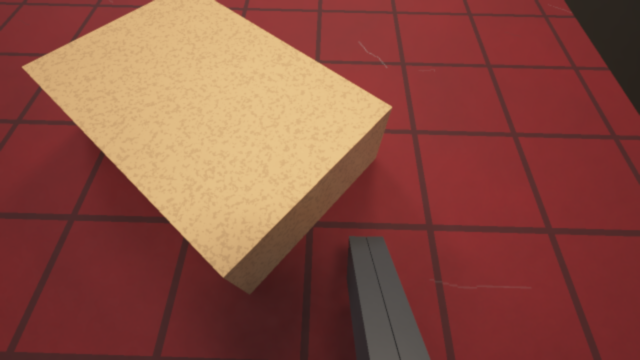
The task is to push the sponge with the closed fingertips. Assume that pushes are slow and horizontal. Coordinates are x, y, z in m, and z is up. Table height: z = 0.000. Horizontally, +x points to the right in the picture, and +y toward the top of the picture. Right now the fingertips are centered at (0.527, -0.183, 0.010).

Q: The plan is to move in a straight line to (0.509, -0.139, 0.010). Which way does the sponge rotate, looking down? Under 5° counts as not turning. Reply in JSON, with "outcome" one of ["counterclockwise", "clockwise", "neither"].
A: {"outcome": "counterclockwise"}

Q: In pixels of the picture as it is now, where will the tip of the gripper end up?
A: (306, 138)

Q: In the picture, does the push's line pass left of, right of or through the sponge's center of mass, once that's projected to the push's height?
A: Right of it
